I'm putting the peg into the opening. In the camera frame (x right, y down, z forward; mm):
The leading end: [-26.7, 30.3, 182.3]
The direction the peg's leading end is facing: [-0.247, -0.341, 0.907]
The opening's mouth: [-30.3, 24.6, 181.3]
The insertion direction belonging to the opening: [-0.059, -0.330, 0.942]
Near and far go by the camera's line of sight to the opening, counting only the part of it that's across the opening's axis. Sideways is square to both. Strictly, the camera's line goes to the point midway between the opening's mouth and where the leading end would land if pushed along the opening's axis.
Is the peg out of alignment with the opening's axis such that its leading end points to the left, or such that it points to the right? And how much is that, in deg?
Left, 11 degrees

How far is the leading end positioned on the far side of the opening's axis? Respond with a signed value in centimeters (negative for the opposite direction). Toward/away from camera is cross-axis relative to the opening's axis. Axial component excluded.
0.48

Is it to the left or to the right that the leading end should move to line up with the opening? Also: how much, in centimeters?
Left, 0.48 cm
